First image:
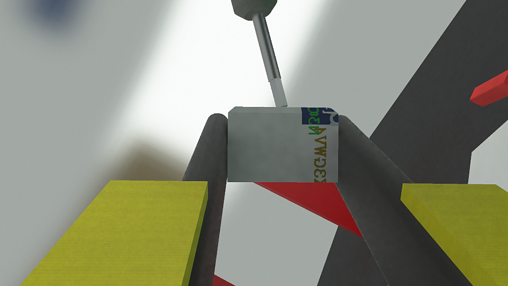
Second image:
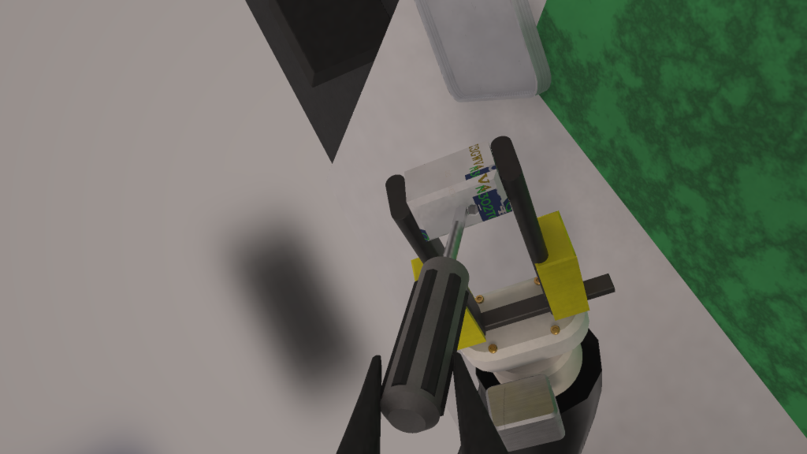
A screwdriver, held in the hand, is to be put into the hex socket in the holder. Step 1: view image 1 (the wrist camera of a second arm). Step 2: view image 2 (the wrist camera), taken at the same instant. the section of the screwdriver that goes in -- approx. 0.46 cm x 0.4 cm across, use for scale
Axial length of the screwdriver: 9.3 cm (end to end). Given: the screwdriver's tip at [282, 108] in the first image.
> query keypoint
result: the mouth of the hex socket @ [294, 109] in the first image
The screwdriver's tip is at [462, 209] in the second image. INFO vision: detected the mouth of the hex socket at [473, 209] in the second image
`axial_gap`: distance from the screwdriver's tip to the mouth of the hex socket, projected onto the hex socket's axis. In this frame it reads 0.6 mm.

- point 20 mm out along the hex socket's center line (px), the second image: [481, 242]
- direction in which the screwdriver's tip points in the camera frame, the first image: [0.24, 0.97, -0.09]
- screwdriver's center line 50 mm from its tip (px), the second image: [437, 303]
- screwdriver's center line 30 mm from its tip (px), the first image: [260, 25]
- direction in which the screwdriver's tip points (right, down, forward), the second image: [0.22, -0.59, 0.77]
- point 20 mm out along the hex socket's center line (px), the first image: [294, 49]
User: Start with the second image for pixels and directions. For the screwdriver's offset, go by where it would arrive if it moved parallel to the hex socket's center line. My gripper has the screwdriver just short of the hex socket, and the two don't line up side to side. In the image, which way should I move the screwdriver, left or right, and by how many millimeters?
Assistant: Right, 4.2 mm
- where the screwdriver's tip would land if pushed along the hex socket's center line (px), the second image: [462, 208]
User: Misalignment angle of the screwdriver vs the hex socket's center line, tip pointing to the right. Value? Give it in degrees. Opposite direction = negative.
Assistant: 15
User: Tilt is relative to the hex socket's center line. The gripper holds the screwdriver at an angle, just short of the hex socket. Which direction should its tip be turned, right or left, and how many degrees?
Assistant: Left, 15 degrees
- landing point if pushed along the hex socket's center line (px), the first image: [282, 109]
